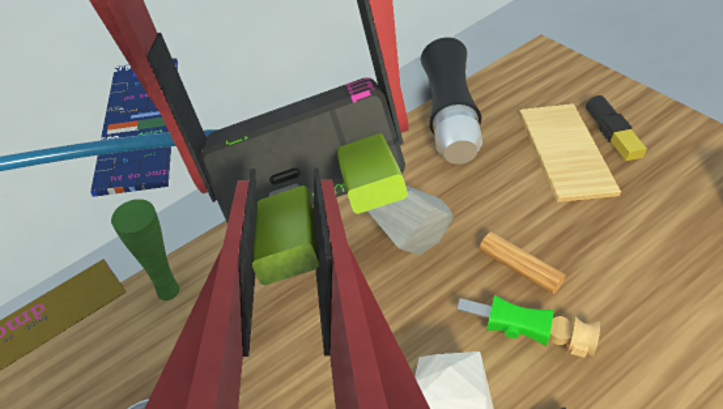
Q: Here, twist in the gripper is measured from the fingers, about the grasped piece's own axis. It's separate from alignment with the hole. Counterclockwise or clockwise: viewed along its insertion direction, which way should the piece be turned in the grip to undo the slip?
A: It should be turned clockwise in the grip.

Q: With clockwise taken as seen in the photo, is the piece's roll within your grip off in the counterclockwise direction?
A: Yes

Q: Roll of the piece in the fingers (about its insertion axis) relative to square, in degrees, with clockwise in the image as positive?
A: -20°
